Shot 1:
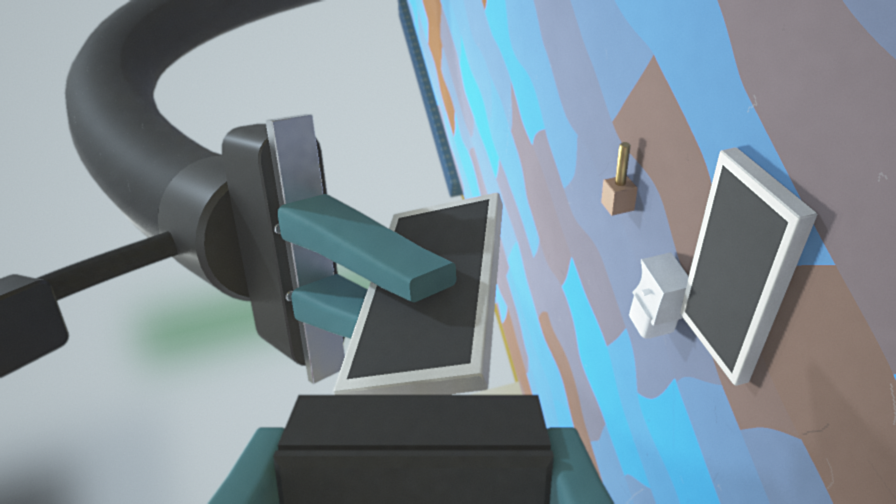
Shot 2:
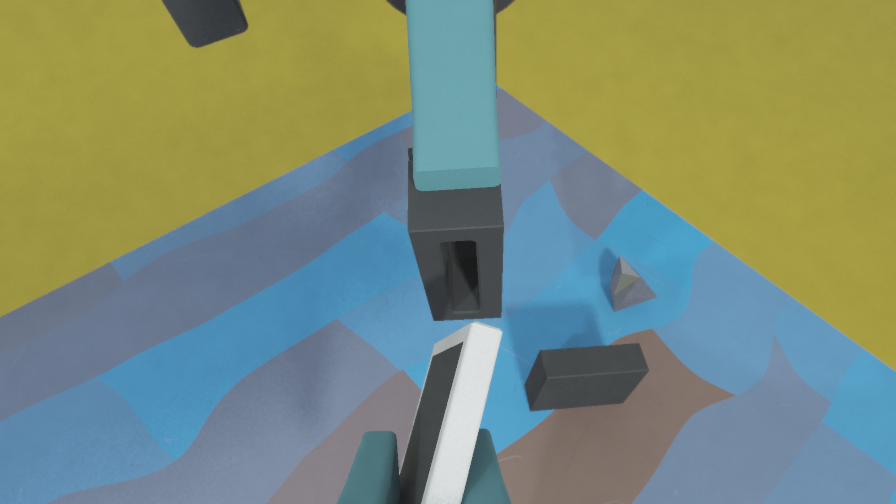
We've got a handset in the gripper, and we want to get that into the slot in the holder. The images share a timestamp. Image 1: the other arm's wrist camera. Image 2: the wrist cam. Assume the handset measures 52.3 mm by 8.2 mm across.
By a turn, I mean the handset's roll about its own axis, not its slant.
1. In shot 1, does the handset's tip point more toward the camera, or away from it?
toward
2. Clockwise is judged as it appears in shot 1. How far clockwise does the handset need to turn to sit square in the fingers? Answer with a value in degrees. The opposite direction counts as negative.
12.9
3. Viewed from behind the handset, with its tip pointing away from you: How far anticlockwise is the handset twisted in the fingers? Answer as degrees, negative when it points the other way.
-12.9
